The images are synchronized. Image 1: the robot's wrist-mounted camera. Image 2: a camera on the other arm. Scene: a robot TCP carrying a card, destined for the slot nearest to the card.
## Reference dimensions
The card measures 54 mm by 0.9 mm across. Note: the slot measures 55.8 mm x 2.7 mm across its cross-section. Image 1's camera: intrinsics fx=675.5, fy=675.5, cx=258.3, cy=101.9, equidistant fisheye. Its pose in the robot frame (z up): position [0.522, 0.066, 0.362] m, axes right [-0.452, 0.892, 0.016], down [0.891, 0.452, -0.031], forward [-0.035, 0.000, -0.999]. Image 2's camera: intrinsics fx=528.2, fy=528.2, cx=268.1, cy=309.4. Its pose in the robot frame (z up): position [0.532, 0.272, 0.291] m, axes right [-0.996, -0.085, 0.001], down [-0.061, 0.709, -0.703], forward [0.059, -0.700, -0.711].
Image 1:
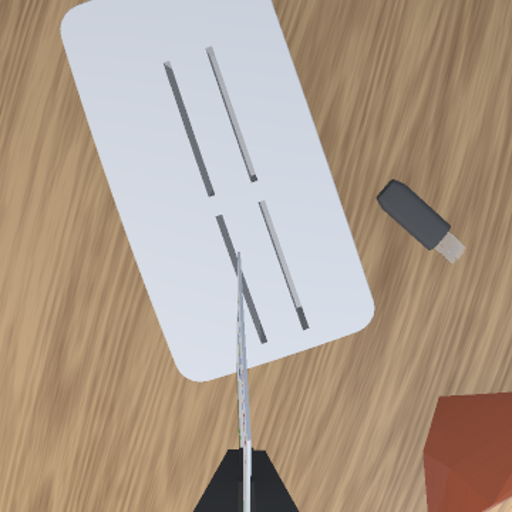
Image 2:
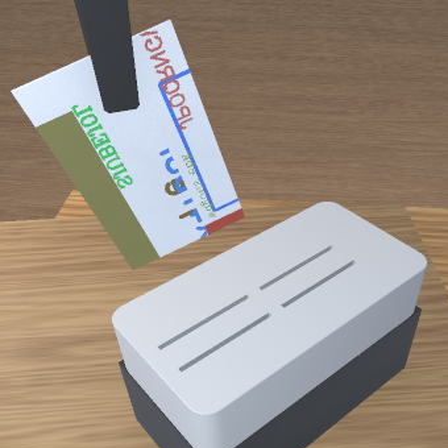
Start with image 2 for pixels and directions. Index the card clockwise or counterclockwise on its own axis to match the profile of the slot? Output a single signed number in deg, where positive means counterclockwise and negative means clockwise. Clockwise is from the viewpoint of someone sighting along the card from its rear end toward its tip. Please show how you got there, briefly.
Across its tip, its midline runs from [135, 268] to [242, 218]
Matched to the slot, that would run from [143, 280] to [232, 208]
So it's rolled about 19° clockwise
Final answer: 19

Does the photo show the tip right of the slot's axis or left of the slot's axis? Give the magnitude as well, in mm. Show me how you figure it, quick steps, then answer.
Tip at [189, 243], slot at [205, 320]
Gap along the axis ≈ 49.7 mm
Pushed straight in, it lands at [199, 321]
Its miss has a component of 6.3 px left
Scale that way ≈ 2.0 px/mm
Offset = 6.3 / 2.0 = 3.2 mm
Final answer: left, 3.2 mm

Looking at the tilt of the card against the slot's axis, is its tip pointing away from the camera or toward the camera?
away

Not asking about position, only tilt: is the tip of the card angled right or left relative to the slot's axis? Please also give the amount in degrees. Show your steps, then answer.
Tip at [189, 243]
50 mm back along its center line: [140, 149]
If it were straight, that would be at [174, 136]
The difference has a component of 35.6 px left
At about 2.77 px/mm, that's 35.6 / 2.77 = 12.9 mm
Its rear end leans asin(12.9 / 50) = 15° that way, so its tip points right
Final answer: right, 15 degrees
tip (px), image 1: [238, 324]
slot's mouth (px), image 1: [241, 280]
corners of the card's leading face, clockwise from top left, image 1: [237, 255], [240, 255], [239, 385], [236, 385]
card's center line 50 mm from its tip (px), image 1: [242, 423]
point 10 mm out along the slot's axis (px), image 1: [241, 286]
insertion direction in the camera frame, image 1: [-0.02, 0.03, 1.00]
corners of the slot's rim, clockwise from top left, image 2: [157, 346], [246, 294], [250, 297], [160, 350]
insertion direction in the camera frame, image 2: [0.00, 0.70, 0.71]
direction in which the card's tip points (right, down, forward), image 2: [0.24, 0.58, 0.78]
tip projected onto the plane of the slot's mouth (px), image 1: [240, 288]
